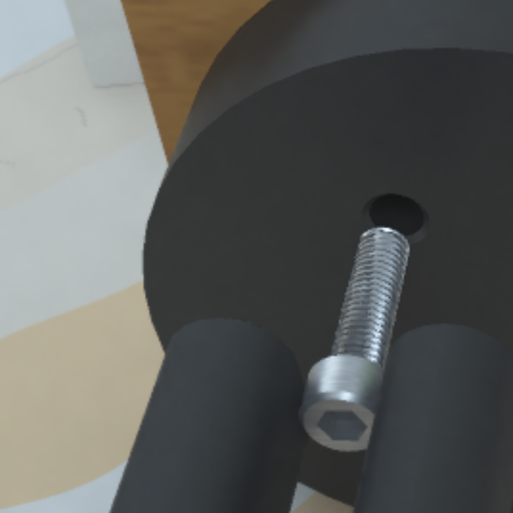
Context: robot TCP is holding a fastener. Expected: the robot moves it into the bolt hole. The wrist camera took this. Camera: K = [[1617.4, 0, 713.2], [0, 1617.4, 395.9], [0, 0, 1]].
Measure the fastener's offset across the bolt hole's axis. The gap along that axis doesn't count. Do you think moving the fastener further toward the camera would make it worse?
Yes

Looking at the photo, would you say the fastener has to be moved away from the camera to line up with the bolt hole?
Yes

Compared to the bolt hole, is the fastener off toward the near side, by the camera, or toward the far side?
Toward the near side, 3.4 mm.
